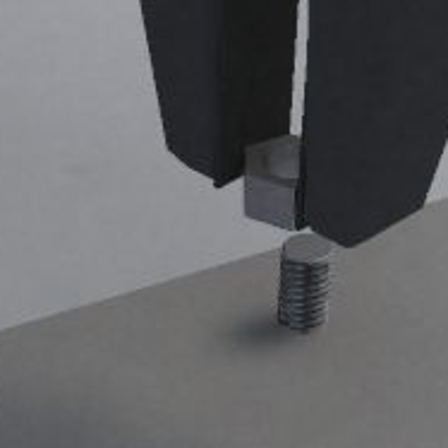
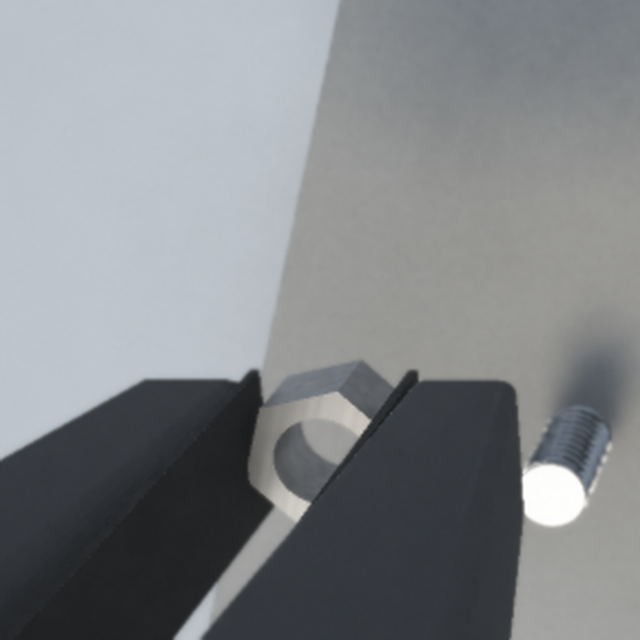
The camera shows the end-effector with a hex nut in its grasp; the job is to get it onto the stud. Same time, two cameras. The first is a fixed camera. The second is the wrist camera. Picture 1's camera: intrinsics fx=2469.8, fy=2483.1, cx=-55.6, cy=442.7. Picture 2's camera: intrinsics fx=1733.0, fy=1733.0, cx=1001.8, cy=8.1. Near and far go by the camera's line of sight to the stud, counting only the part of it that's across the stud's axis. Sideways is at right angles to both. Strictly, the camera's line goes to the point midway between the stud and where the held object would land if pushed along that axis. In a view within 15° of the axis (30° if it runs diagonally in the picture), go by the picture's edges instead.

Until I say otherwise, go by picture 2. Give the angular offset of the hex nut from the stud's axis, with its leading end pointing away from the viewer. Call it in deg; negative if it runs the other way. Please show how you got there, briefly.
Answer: If it were straight, the hex nut would be seen about 34° from end-on
It's seen about 34° from end-on
Its tail end leans 34 - 34 = 0°
Answer: 0
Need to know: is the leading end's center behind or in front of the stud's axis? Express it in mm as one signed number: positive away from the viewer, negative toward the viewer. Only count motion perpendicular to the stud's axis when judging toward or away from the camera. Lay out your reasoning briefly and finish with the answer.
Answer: Picture 2: leading end at (348, 425), stud at (550, 495)
Picture 1: leading end at (290, 204), stud at (308, 246)
Let g be the gap along the axis, d the offset away from picture 2's camera, and s the offset to the right in picture 2
s ≈ -15.9 mm
In picture 2 it looks 1.0 mm out along the axis: 0.55 g + 0.83 d + 0.08 s = 1.0
In picture 1 it looks 4.1 mm out along the axis: 0.84 g + 0.18 d + 0.51 s = 4.1
Solving: g = 16.3 mm, d = -8.0 mm
Answer: -8.0
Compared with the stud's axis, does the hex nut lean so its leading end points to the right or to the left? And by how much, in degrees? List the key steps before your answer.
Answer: Leading end at (348, 425)
10 mm back along its center line: (294, 500)
If it were straight, that would be at (293, 499)
The difference has a component of 1.1 px to the right
At about 15.51 px/mm, that's 1.1 / 15.51 = 0.1 mm
Its tail end leans asin(0.1 / 10) = 1° that way, so its leading end points to the left
Answer: Left, 1°
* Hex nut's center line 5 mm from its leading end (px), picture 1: (293, 162)
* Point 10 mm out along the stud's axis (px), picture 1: (313, 168)
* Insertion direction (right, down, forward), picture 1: [0.03, 0.80, 0.61]
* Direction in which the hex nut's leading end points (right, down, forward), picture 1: [0.03, 0.80, 0.60]
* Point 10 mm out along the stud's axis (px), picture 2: (518, 563)
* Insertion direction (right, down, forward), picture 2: [0.00, -0.26, 0.97]
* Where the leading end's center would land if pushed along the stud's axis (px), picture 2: (421, 327)
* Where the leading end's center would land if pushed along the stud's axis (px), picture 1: (281, 335)
